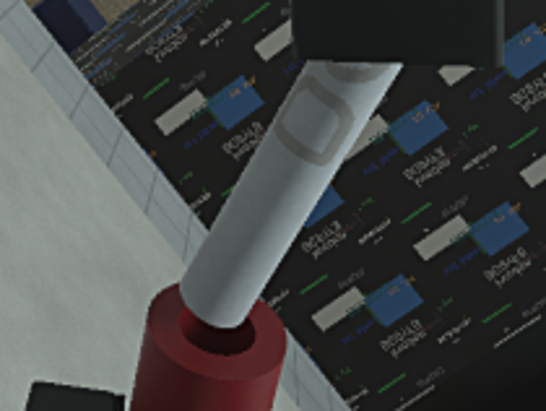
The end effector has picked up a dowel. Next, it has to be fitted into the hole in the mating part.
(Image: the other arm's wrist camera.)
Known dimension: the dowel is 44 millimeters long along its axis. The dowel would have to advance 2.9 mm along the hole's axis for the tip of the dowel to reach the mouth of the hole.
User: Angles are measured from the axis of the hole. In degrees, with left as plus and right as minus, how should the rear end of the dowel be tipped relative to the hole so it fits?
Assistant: +14.9°
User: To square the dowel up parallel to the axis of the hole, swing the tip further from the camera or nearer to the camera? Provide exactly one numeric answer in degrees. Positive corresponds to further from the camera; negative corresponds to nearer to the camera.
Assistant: -1.4
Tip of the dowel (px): (212, 298)
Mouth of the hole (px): (217, 327)
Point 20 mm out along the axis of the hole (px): (259, 134)
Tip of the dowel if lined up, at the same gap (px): (222, 301)
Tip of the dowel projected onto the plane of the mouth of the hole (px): (207, 324)
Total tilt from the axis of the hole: 15.0 degrees
